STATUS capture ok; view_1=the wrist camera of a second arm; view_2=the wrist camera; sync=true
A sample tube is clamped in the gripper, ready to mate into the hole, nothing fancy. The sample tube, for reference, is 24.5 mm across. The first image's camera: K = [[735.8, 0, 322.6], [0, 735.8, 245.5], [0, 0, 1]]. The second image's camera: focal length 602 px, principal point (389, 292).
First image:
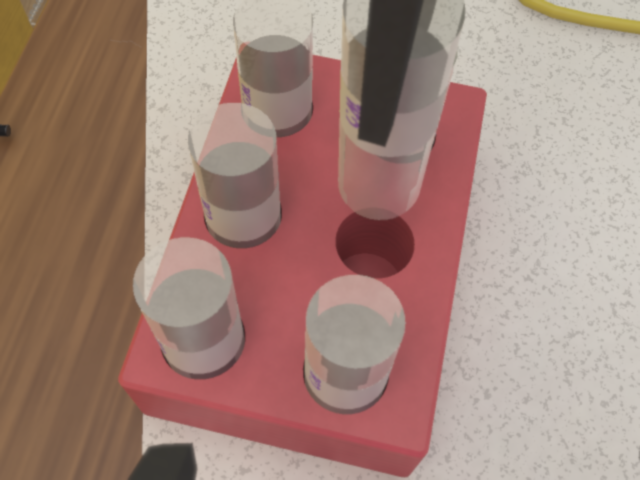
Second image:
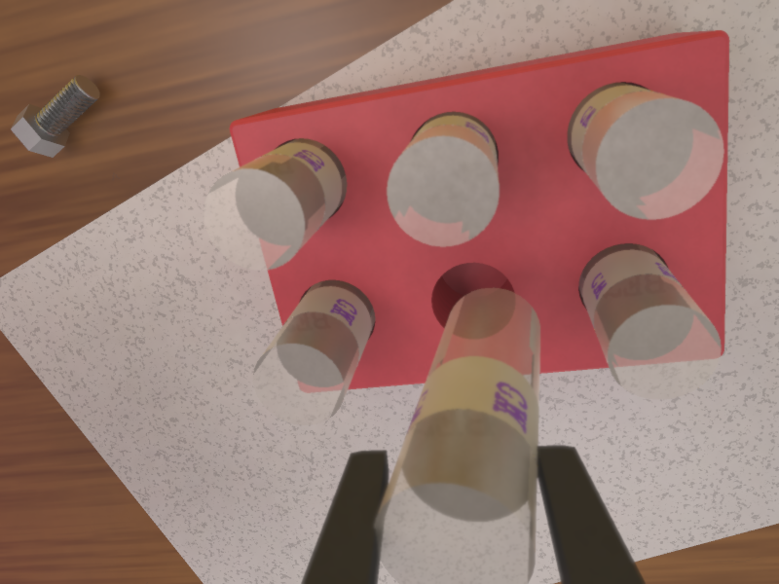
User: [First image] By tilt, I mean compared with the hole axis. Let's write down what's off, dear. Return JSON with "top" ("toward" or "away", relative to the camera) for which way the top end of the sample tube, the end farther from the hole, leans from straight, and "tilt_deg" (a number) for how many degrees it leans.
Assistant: {"top": "toward", "tilt_deg": 5}

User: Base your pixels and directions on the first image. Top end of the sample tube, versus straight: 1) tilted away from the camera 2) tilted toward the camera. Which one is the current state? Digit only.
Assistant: 2

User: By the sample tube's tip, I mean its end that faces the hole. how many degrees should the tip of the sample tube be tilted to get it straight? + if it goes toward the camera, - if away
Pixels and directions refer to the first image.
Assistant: +5°

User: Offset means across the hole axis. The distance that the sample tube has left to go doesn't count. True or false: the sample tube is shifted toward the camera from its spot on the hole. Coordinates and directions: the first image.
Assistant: False

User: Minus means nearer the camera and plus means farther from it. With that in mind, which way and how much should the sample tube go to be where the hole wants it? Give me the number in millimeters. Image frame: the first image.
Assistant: -6 mm

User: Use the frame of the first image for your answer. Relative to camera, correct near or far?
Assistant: Near

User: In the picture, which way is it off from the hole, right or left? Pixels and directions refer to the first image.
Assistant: left
